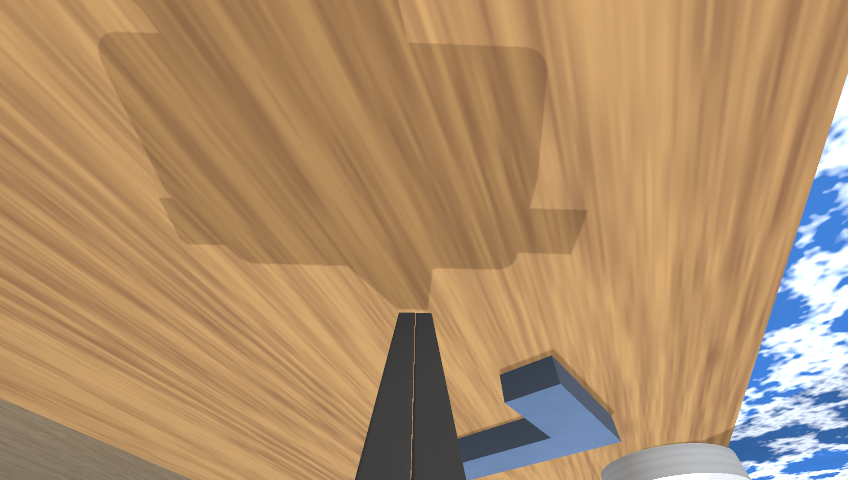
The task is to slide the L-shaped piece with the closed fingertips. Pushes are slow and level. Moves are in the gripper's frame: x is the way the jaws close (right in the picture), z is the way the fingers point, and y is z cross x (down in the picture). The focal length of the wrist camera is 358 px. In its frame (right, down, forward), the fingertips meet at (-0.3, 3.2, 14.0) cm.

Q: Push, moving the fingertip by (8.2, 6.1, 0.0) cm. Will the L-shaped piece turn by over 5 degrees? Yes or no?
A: Yes

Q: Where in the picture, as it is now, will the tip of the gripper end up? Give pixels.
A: (574, 401)

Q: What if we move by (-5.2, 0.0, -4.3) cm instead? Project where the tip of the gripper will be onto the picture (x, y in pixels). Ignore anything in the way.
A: (237, 434)
